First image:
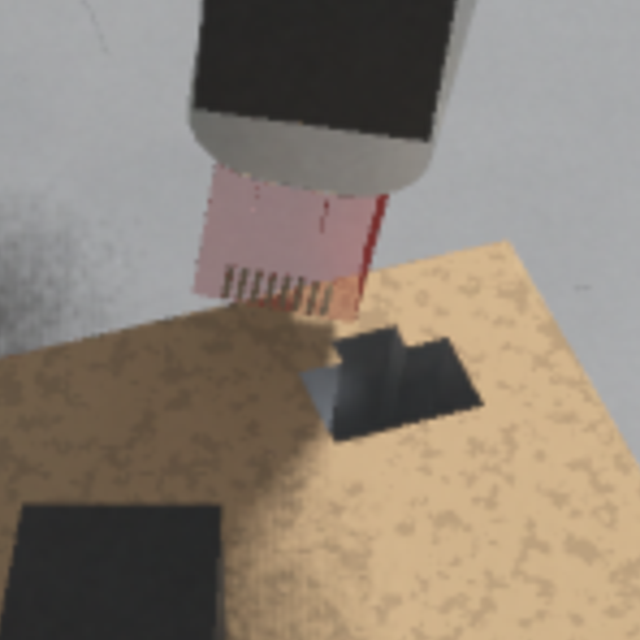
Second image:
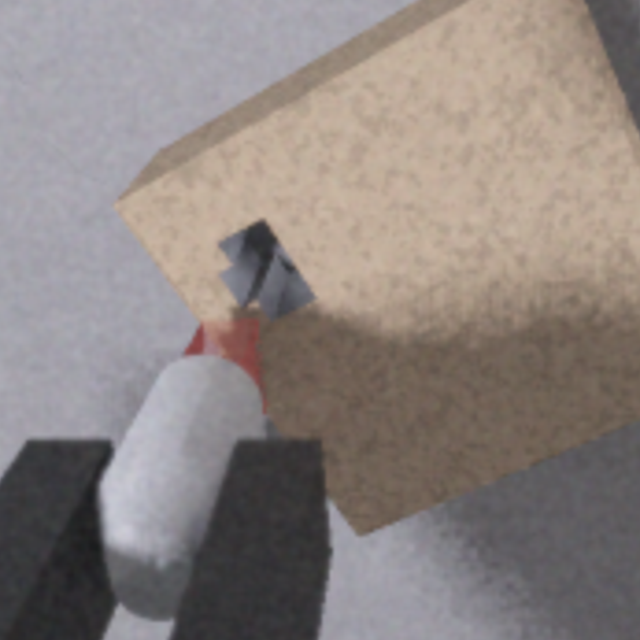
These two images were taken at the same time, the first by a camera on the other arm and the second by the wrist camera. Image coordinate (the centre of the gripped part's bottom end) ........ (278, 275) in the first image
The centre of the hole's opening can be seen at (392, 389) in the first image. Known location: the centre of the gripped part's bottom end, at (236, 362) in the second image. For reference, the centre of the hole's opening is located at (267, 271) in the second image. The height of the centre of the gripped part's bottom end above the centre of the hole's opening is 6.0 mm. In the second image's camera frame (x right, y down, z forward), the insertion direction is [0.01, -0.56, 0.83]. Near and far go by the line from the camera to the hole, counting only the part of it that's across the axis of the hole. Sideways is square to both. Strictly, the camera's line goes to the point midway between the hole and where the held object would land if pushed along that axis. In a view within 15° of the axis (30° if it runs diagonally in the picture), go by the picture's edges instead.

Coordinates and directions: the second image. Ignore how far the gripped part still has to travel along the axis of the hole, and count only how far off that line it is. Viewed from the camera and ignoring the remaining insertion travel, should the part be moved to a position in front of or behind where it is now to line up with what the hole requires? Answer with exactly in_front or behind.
in_front
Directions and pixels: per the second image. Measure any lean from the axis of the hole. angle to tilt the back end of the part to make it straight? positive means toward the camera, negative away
-4°
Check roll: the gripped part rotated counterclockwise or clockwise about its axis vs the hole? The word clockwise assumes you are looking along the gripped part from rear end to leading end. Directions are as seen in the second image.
clockwise
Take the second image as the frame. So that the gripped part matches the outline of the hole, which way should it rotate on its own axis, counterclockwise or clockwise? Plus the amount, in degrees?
27 deg counterclockwise
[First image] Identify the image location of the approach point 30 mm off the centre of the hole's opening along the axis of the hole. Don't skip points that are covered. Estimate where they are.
(452, 86)
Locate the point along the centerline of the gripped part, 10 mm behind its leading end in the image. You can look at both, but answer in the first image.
(299, 181)
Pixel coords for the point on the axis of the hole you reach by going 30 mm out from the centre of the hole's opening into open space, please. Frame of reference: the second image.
(217, 398)
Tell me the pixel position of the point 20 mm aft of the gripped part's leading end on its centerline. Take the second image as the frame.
(203, 445)
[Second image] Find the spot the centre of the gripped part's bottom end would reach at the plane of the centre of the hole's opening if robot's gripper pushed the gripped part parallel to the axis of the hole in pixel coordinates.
(245, 339)
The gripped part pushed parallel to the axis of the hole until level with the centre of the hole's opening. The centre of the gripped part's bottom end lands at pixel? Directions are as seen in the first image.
(271, 330)
